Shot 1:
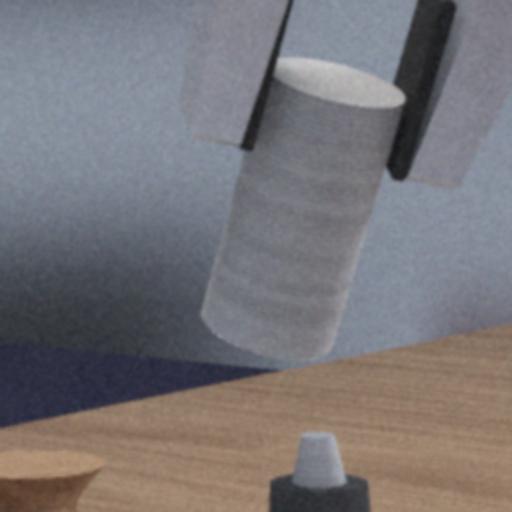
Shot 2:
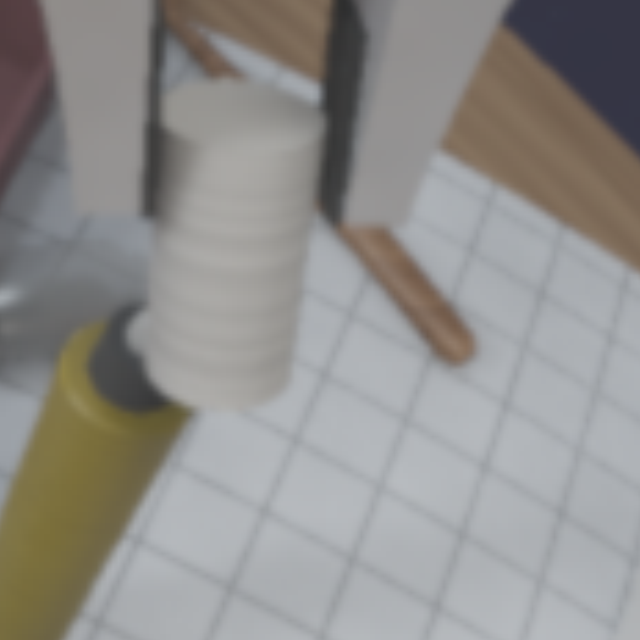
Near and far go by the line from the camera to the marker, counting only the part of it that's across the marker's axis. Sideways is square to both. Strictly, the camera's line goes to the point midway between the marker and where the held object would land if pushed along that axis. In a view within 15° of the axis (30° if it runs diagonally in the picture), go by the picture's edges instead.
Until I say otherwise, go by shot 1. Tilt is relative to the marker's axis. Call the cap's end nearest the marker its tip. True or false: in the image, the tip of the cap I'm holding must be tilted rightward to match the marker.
True

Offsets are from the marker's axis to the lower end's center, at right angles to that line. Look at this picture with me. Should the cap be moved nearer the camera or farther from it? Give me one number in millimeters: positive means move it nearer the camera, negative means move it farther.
+13.4 mm

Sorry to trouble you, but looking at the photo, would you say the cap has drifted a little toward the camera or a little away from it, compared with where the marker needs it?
away

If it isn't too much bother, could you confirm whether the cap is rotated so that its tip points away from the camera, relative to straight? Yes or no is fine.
Yes

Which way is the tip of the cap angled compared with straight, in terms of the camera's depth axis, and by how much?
Away from the camera, 15.2°

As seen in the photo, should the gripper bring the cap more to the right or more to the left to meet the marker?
It should bring it more to the right.
